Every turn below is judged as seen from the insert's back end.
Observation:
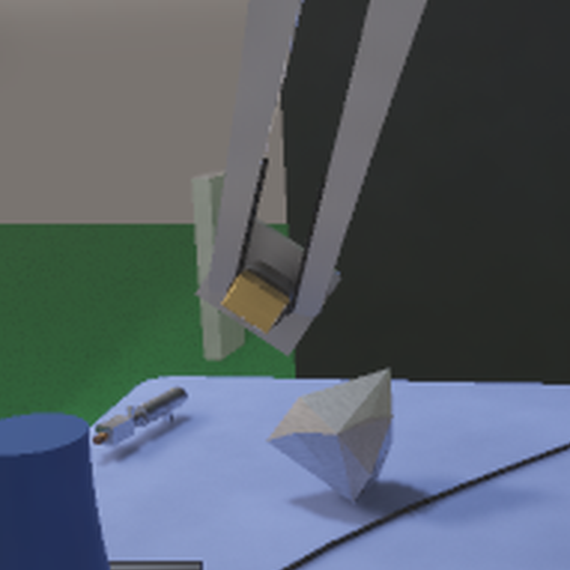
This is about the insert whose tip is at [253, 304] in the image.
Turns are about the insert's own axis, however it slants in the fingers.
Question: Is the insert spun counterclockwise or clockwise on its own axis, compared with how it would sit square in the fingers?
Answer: counterclockwise
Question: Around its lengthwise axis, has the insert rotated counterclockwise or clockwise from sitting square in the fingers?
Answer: counterclockwise
